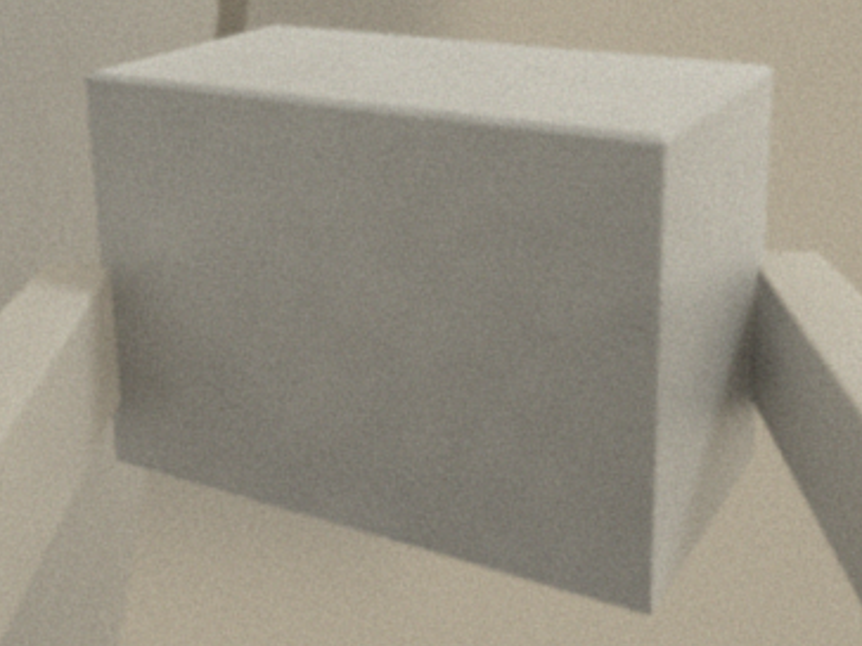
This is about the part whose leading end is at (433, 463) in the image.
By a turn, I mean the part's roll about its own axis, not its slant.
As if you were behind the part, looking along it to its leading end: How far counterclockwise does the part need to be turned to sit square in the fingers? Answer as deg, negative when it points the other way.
+29.1

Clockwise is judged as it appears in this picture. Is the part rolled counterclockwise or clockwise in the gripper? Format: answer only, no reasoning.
Clockwise

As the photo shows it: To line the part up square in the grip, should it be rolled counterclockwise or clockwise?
Counterclockwise

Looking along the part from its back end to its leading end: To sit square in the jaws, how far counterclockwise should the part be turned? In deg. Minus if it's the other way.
+29.1
